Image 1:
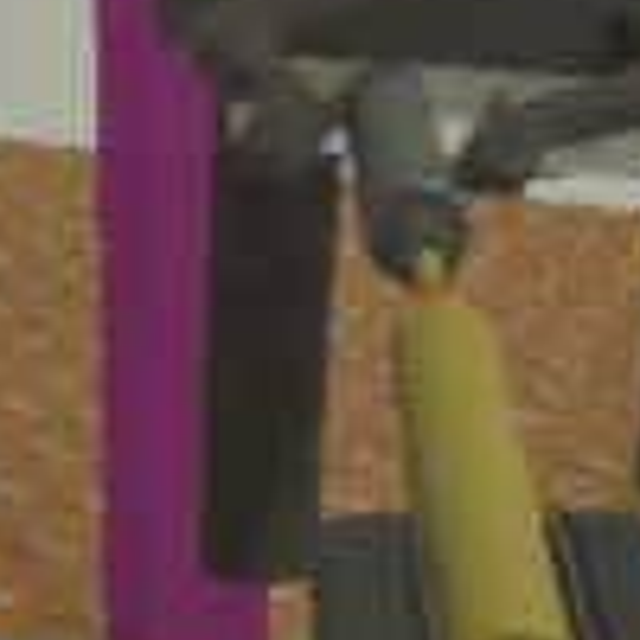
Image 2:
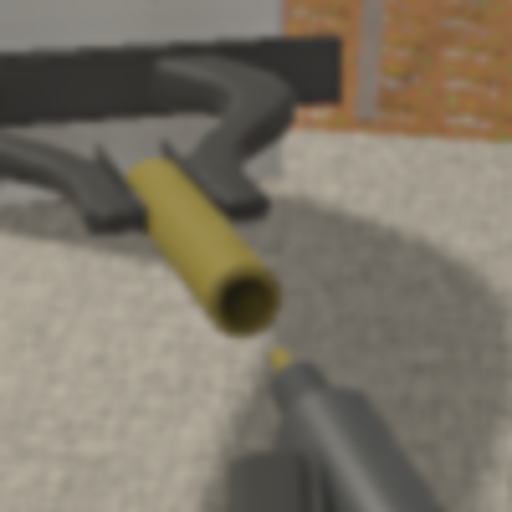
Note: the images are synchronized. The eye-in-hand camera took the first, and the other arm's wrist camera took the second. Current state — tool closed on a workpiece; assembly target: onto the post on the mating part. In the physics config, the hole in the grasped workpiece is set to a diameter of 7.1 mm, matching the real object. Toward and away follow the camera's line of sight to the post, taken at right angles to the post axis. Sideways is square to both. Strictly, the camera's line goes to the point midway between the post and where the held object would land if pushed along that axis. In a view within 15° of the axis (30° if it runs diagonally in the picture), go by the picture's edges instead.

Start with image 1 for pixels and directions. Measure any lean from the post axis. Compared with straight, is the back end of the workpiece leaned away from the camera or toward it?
Away from the camera
